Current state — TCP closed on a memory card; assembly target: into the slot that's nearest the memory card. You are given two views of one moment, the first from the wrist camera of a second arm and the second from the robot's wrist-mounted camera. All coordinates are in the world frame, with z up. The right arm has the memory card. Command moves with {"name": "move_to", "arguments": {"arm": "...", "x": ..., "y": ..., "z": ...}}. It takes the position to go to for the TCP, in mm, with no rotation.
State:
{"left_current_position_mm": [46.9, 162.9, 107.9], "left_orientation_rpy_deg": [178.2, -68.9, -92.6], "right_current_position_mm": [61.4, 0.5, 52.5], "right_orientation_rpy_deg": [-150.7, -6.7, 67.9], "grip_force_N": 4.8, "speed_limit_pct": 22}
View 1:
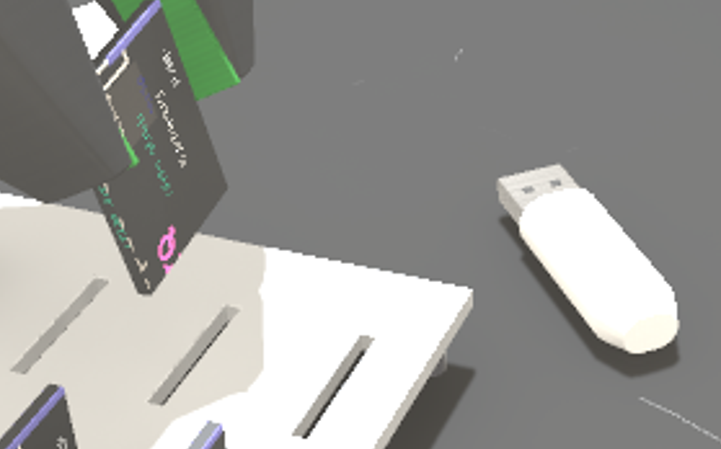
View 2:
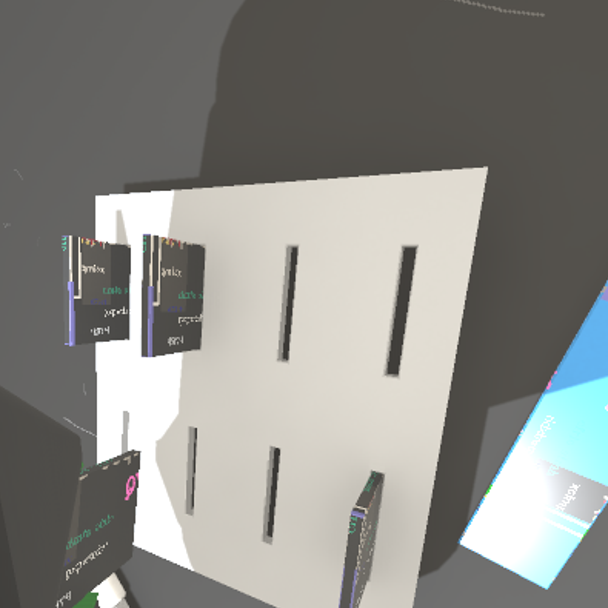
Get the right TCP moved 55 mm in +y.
{"name": "move_to", "arguments": {"arm": "right", "x": 61.4, "y": 55.5, "z": 52.5}}
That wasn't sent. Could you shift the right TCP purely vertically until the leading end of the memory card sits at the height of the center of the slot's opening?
{"name": "move_to", "arguments": {"arm": "right", "x": 61.4, "y": 0.5, "z": 32.0}}
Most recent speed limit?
22%
